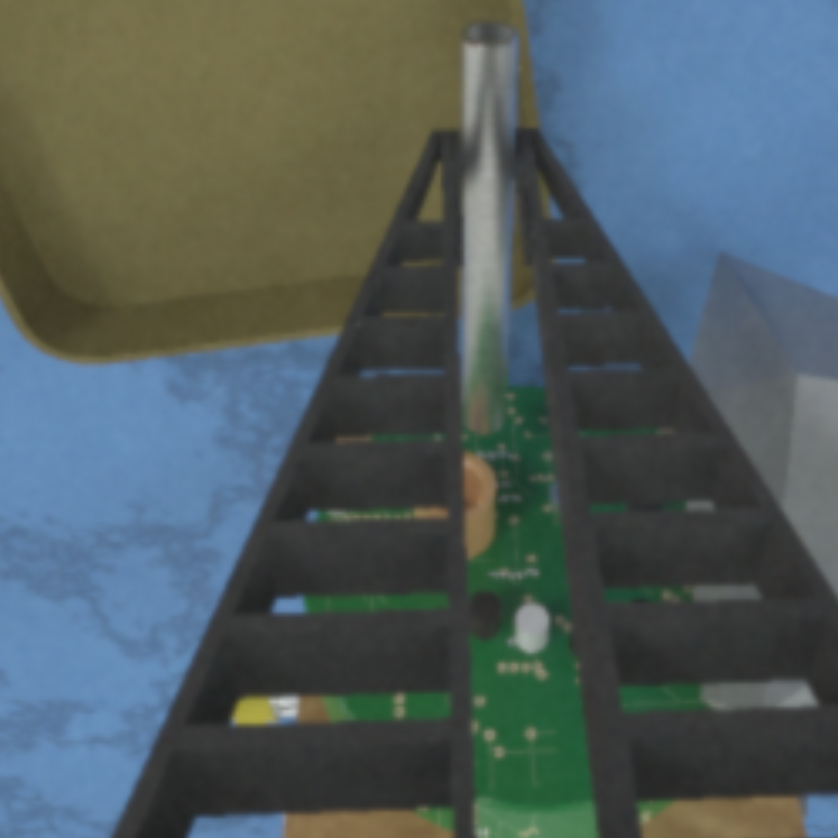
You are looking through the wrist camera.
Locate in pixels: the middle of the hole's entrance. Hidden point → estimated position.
(454, 485)
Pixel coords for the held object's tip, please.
(483, 414)
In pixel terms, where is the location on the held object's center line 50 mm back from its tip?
(486, 242)
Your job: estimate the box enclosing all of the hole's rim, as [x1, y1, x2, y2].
[427, 461, 482, 509]
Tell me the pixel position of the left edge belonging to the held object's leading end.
(461, 414)
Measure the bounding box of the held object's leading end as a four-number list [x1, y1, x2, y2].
[461, 397, 506, 433]
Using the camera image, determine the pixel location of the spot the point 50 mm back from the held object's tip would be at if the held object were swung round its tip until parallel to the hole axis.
(486, 242)
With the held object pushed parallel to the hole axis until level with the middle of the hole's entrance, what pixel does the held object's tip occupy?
(483, 433)
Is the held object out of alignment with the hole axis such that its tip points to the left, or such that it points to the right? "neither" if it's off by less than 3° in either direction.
neither
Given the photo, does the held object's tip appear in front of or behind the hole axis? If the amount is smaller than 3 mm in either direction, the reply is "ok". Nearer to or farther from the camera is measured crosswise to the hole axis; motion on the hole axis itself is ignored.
Behind
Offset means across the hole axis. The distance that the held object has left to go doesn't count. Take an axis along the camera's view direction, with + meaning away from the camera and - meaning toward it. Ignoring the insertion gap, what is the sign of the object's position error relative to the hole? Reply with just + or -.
+
